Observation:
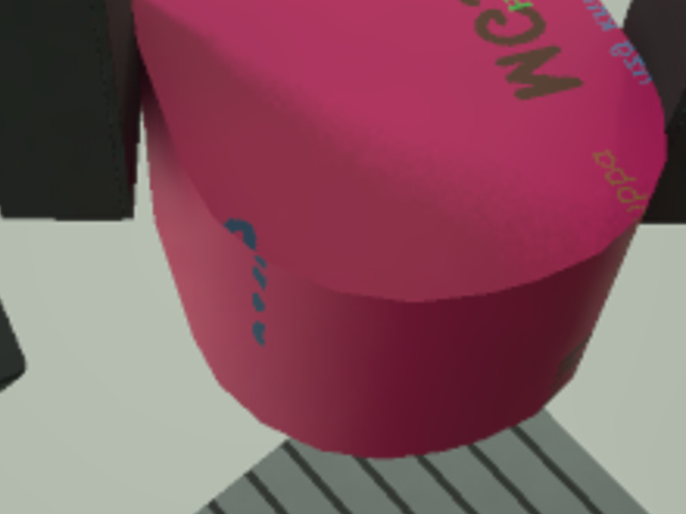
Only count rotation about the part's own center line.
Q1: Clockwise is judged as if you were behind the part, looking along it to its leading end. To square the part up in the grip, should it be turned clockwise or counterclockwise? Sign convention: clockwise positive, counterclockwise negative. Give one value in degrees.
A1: 18
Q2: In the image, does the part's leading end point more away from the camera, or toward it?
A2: away
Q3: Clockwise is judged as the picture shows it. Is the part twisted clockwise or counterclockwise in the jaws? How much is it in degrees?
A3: 18 deg counterclockwise
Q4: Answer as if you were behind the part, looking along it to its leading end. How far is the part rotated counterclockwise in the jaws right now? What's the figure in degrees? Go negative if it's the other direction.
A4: 18
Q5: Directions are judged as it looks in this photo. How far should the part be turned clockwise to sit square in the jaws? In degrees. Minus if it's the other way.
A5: 18
